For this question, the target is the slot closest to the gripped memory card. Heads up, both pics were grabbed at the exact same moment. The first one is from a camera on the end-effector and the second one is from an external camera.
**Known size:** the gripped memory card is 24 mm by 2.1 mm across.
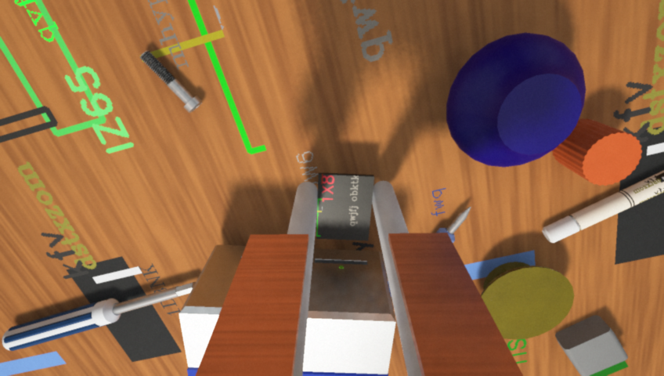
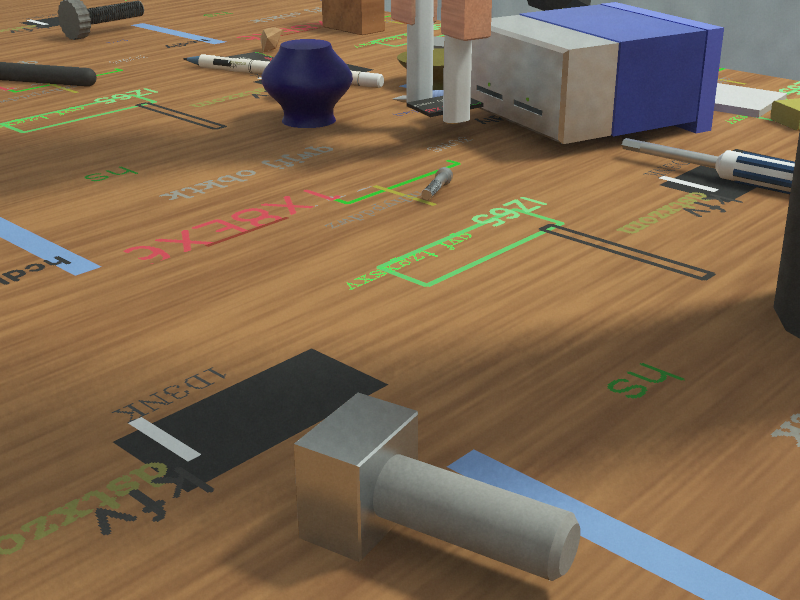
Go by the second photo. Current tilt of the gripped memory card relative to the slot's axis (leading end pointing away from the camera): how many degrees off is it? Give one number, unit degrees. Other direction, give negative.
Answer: -1
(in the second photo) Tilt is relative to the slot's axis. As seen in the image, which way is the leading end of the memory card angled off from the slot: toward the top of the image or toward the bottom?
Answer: top
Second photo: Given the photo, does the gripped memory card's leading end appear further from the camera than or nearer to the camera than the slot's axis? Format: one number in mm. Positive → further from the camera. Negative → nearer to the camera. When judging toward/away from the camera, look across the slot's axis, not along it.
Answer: +0.7
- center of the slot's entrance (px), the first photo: (341, 261)
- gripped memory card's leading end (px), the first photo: (342, 238)
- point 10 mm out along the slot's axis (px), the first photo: (342, 243)
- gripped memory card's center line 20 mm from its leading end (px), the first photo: (344, 199)
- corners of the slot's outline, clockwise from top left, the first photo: (315, 259), (366, 261), (367, 264), (314, 262)
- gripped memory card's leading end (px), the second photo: (471, 99)
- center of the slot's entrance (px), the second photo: (489, 92)
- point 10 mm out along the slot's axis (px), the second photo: (473, 94)
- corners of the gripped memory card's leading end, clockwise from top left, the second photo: (458, 92), (483, 102), (483, 106), (458, 96)
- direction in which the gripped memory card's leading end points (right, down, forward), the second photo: [0.87, -0.24, 0.42]
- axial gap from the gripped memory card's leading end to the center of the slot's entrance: 11.3 mm
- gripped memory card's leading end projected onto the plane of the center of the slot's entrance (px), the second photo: (489, 96)
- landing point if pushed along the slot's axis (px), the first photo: (340, 258)
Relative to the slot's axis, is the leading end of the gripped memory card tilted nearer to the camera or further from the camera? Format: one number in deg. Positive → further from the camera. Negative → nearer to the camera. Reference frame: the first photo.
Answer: -2
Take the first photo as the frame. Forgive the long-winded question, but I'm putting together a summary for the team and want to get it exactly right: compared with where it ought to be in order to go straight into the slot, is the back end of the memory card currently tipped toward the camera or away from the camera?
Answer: Away
